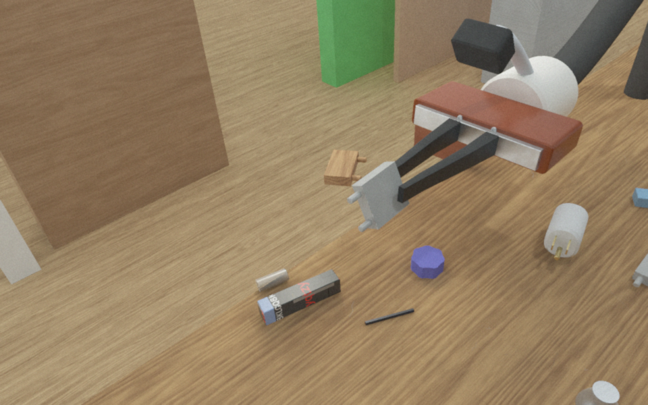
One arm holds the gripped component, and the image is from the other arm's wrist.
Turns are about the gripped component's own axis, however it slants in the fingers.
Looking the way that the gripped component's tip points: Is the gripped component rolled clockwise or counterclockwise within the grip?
clockwise
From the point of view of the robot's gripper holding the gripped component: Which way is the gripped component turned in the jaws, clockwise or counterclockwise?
clockwise
